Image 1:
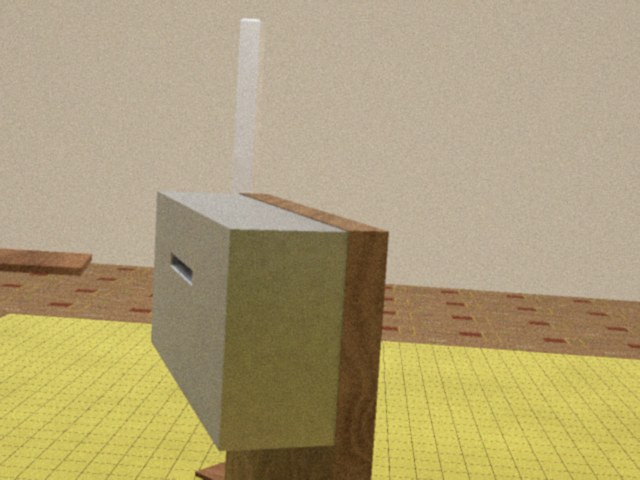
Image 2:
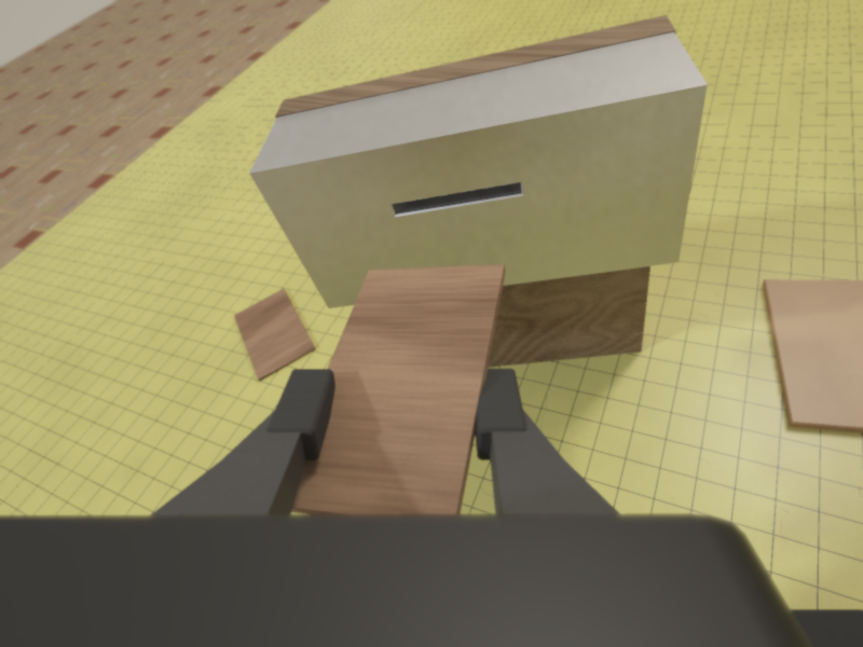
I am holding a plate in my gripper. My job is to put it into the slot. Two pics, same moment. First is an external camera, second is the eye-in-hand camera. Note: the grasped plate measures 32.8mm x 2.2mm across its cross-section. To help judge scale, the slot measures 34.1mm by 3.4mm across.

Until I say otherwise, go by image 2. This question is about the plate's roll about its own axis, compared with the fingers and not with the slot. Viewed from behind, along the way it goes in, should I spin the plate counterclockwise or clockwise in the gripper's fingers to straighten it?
clockwise
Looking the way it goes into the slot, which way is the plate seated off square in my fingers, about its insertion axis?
Counterclockwise
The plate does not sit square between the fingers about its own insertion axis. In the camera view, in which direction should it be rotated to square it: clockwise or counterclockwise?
Clockwise
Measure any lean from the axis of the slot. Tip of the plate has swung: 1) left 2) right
2
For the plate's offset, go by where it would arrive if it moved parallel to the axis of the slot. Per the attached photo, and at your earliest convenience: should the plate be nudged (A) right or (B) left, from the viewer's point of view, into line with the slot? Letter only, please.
A
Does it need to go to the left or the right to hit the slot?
right
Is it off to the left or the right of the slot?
left
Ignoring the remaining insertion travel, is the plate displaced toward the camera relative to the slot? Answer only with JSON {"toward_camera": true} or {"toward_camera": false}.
{"toward_camera": false}
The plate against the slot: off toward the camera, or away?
away
